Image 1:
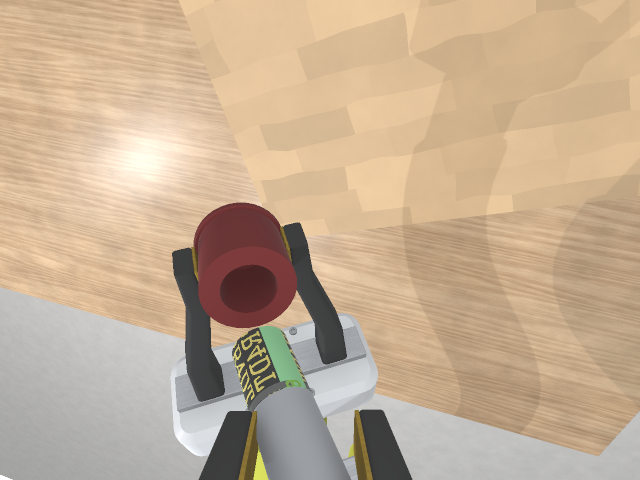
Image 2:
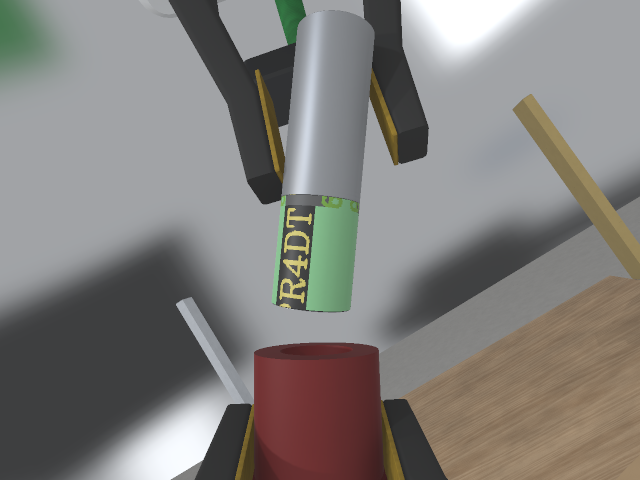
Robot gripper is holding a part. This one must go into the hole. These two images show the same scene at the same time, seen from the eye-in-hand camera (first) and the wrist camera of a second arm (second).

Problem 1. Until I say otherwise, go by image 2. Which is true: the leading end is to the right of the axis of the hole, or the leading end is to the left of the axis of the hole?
left
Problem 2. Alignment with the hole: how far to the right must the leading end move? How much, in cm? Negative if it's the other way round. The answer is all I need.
0.11
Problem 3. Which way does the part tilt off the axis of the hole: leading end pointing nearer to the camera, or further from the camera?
further
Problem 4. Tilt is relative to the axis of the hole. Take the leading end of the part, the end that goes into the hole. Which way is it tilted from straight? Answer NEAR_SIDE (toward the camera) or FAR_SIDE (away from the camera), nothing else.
FAR_SIDE
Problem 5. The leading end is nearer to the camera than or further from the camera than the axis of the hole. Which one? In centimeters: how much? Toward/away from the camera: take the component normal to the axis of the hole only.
nearer, 1.48 cm
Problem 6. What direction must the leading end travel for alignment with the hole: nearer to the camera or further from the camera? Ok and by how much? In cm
further, 1.48 cm
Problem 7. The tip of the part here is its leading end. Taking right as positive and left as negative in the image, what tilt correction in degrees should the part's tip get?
7°
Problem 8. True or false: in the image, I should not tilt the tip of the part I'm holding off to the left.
True
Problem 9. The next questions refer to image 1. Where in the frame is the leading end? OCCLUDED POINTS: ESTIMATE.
(259,346)
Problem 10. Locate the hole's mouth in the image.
(249,289)
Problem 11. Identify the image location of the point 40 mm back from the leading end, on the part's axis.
(302,460)
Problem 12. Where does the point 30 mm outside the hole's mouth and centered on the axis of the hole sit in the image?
(262,352)
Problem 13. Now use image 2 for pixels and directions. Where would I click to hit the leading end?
(310,306)
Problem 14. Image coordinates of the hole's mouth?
(316,349)
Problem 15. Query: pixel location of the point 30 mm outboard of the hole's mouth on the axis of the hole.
(313,237)
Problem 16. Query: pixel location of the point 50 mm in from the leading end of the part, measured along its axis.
(330,94)
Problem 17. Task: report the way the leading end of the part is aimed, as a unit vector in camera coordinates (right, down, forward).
[-0.09, 1.00, -0.03]
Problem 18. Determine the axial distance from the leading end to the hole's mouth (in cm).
1.18 cm
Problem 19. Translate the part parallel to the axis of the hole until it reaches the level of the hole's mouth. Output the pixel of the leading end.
(312,358)
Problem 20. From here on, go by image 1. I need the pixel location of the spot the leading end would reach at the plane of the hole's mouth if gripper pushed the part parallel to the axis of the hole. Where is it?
(255,323)
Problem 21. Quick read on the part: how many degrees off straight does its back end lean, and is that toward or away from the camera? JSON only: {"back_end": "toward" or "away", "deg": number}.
{"back_end": "away", "deg": 5}
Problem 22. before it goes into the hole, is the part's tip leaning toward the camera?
yes
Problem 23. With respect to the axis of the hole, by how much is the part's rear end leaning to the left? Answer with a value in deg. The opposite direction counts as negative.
-7
